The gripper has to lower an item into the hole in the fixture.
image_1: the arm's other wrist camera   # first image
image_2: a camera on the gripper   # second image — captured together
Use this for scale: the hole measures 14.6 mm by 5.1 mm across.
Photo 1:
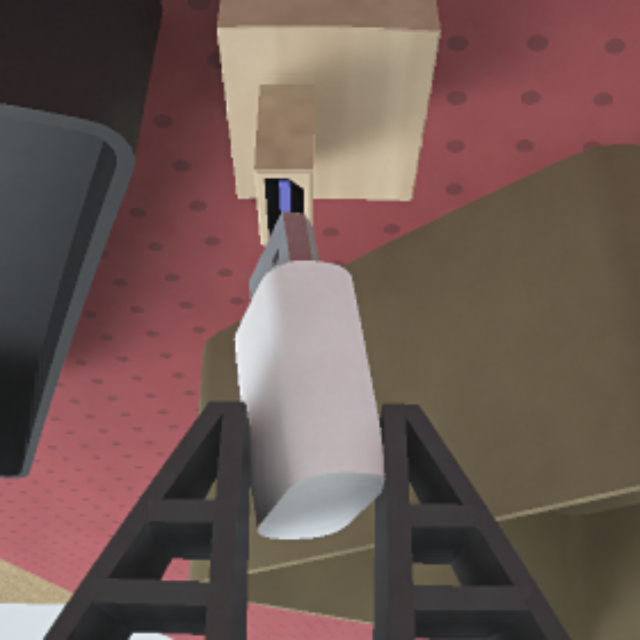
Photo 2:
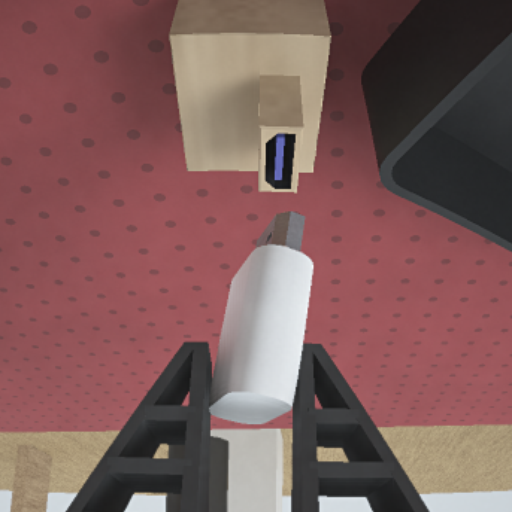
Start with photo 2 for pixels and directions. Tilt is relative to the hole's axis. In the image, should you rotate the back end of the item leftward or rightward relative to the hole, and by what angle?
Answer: Rightward, 8°
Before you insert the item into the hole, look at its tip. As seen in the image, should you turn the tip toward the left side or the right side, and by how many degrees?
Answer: The left side, 8 degrees
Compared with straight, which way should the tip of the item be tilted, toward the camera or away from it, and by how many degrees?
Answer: Away from the camera, 3°
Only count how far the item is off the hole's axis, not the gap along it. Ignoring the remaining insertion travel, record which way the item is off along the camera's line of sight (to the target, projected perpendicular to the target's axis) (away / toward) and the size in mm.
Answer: Away, 6.8 mm
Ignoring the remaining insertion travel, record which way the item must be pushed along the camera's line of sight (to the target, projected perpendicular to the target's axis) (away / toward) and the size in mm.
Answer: Toward, 6.8 mm
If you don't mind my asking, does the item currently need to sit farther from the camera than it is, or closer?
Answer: closer
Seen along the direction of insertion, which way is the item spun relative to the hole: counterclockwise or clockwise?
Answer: It's spun clockwise.
